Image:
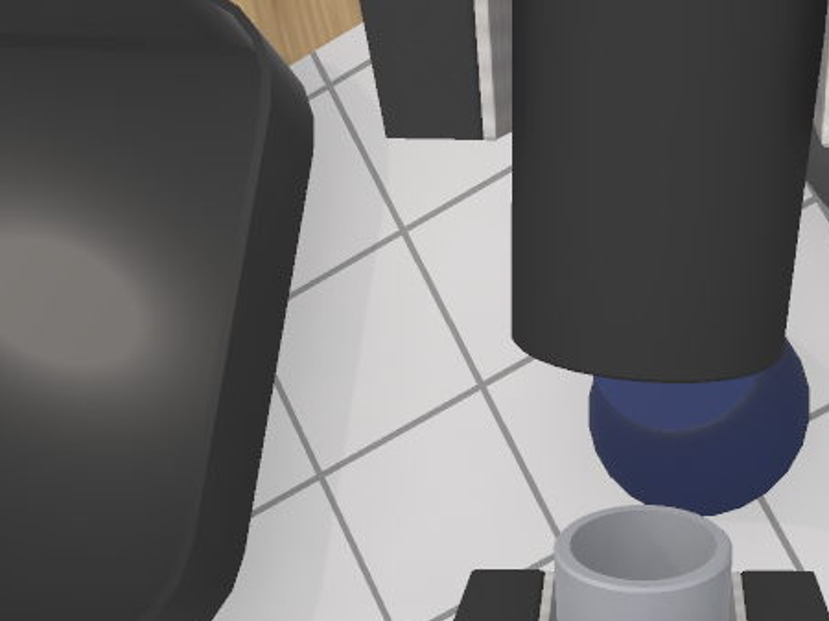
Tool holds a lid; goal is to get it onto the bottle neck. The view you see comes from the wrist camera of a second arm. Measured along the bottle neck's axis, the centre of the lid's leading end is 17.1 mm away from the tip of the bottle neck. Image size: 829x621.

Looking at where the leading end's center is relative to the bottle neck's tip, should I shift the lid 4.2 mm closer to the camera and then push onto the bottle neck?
Not yet. Tilt the lid's rear end 4 degrees left and 2 degrees closer to the camera, pivoting on its leading end. Then make that move, and push it straight on.
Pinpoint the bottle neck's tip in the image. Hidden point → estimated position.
[643, 543]
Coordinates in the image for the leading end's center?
[647, 342]
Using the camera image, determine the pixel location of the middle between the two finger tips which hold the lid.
[667, 129]
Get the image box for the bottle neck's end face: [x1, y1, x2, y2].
[553, 503, 732, 589]
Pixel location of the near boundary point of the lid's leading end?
[647, 383]
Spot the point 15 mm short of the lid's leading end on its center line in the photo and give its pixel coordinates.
[660, 153]
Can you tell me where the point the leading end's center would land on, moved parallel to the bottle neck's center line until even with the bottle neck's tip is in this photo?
[646, 521]
